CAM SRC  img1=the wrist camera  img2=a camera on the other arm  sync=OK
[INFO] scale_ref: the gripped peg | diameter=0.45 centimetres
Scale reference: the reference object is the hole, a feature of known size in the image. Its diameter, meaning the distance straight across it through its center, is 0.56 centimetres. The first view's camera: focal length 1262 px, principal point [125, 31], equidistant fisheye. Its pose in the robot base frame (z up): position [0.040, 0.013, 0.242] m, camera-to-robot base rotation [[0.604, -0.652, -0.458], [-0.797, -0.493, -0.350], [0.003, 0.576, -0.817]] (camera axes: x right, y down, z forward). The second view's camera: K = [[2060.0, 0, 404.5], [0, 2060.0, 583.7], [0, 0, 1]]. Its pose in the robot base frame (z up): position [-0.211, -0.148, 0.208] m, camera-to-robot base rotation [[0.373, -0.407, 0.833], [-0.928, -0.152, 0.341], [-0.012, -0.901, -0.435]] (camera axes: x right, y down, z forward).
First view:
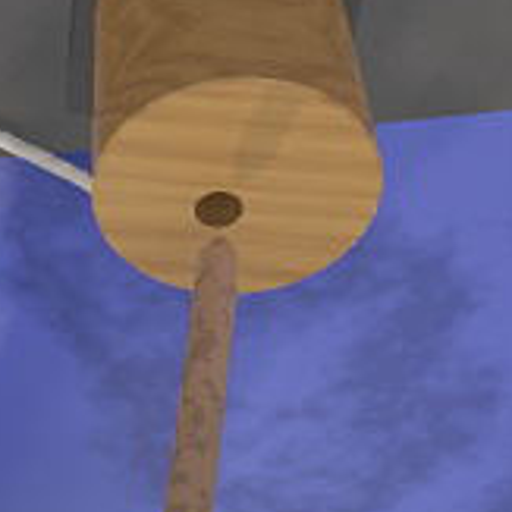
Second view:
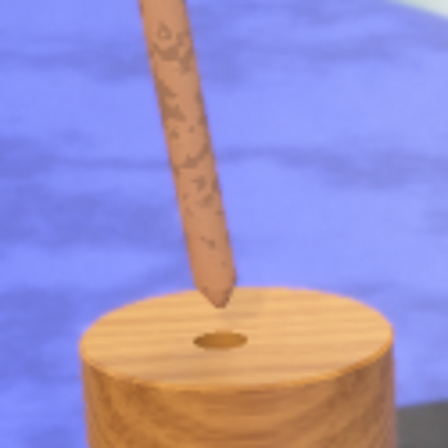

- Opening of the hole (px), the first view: [218, 209]
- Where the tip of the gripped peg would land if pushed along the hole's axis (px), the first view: [218, 214]
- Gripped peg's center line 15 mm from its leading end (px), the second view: [193, 165]
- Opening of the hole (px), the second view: [220, 340]
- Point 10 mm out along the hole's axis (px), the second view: [215, 246]
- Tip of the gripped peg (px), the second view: [220, 306]
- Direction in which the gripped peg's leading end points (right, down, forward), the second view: [0.13, 0.86, 0.50]
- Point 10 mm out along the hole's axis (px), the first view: [224, 273]
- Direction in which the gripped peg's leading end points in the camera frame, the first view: [0.13, -0.61, 0.78]
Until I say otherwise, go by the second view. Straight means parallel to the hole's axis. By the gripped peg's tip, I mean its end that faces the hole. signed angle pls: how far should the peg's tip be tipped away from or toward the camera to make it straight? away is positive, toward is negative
-4°
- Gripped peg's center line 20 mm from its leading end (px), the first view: [204, 383]
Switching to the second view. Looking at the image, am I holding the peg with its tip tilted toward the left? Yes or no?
No
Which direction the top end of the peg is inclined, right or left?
It is inclined to the left.
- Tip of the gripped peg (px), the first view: [220, 239]
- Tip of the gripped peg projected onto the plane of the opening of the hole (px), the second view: [222, 343]
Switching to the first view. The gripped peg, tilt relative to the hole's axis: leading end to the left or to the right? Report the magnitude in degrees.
8 deg right
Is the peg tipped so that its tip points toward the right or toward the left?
Its tip points toward the right.
